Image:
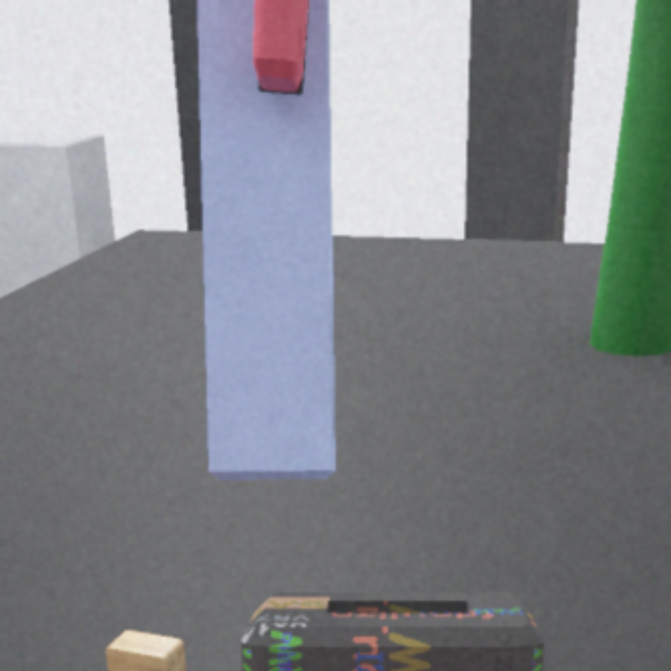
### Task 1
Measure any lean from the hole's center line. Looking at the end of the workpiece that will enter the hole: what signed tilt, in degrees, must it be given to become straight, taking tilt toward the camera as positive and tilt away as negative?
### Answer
-5°

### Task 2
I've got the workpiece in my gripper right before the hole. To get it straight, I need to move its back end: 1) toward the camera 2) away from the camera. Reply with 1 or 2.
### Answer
1

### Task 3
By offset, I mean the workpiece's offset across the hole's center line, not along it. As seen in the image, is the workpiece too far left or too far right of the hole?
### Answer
Too far left

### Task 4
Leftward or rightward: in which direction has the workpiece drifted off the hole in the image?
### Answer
Leftward

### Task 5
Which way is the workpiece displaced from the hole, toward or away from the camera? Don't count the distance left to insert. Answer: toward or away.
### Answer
away

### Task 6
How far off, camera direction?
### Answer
21.7 mm too far from the camera.

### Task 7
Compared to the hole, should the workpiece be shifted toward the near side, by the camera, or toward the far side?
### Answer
Toward the near side, 21.7 mm.
